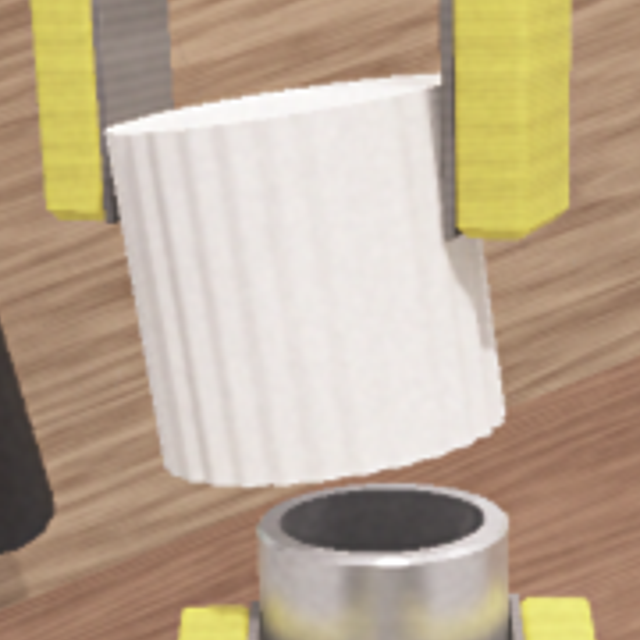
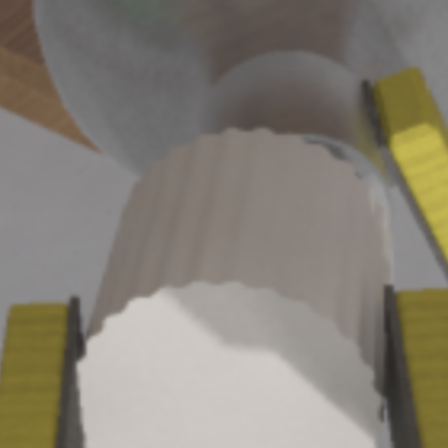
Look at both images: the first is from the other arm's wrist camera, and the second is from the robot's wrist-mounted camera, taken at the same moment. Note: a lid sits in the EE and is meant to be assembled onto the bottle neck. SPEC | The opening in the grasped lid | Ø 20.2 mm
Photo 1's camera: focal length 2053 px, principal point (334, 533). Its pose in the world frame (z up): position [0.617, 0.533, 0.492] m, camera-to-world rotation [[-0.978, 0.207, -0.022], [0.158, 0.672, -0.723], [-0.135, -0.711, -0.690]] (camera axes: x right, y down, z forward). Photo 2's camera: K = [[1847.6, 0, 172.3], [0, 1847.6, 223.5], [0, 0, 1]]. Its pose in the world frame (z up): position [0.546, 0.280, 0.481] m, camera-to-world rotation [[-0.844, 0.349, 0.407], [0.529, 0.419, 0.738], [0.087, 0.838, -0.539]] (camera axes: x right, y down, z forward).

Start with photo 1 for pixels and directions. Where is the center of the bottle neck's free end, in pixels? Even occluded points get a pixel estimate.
(382, 519)
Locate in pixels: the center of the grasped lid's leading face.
(334, 437)
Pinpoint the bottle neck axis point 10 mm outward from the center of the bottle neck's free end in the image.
(379, 391)
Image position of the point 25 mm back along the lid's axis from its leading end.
(283, 107)
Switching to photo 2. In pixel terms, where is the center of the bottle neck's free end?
(295, 221)
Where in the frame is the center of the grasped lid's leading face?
(254, 248)
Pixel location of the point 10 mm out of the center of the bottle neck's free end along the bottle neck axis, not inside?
(301, 277)
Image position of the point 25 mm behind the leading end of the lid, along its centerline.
(226, 408)
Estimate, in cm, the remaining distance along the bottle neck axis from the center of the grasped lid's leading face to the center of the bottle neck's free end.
0.59 cm
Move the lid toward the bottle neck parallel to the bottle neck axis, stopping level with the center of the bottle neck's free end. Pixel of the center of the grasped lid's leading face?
(252, 215)
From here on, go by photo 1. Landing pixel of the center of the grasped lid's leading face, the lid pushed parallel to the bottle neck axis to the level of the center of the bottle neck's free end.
(336, 510)
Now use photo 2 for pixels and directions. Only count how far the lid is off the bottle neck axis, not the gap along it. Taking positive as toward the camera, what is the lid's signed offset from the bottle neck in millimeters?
+1.0 mm
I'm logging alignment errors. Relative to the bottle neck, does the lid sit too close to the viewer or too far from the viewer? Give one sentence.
It sits too close to the viewer.
